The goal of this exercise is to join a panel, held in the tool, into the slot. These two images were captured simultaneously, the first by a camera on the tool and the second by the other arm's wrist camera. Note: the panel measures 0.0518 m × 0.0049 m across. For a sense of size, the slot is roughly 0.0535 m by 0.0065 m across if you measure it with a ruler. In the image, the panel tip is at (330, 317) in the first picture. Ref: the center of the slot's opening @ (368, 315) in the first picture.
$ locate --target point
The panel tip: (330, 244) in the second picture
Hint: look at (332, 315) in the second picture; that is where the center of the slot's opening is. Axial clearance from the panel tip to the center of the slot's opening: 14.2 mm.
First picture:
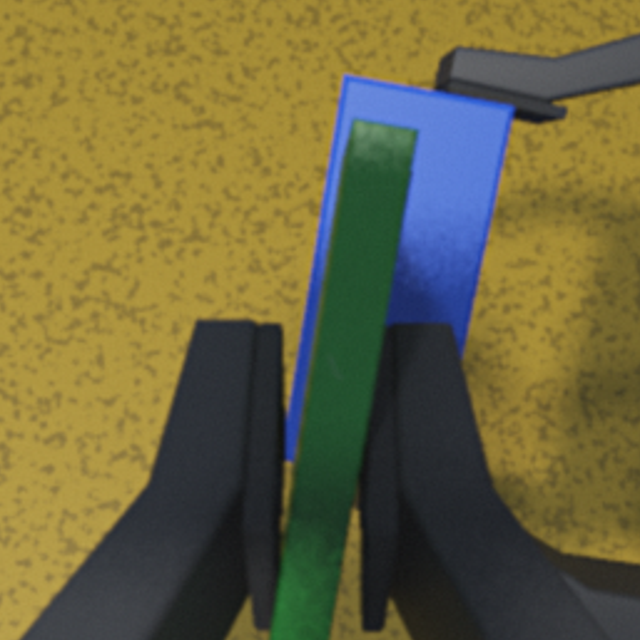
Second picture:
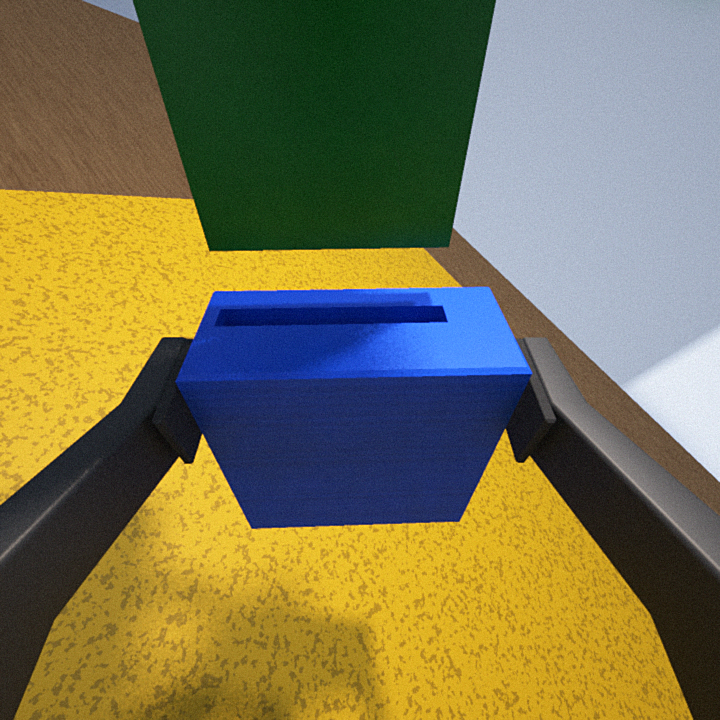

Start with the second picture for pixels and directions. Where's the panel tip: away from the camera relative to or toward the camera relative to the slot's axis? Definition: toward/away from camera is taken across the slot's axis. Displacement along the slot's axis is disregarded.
Away

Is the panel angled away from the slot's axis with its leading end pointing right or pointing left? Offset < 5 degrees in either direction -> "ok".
ok

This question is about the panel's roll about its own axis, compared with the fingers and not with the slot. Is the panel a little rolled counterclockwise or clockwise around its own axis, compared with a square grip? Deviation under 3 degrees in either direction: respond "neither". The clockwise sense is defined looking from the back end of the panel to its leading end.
Clockwise
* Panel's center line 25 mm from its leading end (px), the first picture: (330, 340)
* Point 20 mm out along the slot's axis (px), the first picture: (373, 330)
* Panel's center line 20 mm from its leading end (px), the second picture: (325, 143)
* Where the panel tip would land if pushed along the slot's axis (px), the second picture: (333, 297)
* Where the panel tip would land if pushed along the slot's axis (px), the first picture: (330, 307)
